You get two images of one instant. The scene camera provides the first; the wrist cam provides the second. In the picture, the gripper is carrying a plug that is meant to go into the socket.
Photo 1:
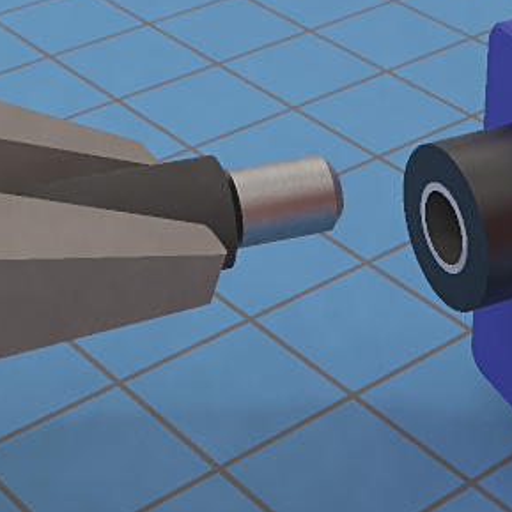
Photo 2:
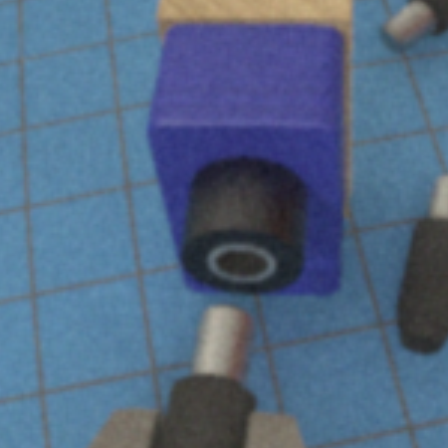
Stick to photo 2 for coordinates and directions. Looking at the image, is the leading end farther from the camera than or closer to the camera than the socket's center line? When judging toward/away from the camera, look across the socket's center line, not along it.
Closer
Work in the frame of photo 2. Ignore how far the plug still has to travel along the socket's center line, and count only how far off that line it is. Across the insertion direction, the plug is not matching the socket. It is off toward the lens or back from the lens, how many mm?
Toward the lens, 9.6 mm.
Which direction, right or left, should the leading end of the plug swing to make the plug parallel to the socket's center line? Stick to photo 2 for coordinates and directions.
Left
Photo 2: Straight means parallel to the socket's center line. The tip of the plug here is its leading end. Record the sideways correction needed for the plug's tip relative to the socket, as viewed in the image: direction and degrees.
Left, 5°
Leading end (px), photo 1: [333, 190]
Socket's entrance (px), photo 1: [443, 227]
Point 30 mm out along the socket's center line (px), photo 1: [219, 287]
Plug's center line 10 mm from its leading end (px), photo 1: [252, 205]
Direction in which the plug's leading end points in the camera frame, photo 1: [0.93, -0.13, 0.34]
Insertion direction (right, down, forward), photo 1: [0.89, -0.18, 0.41]
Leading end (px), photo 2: [230, 314]
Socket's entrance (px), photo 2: [241, 263]
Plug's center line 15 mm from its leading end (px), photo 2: [213, 401]
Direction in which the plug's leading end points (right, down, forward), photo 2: [0.10, -0.85, 0.51]
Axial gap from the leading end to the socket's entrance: 15.5 mm
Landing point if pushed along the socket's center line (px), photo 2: [238, 232]
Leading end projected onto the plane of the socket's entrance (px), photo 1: [448, 162]
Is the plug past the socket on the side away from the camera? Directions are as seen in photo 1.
No
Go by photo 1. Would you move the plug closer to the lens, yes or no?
No
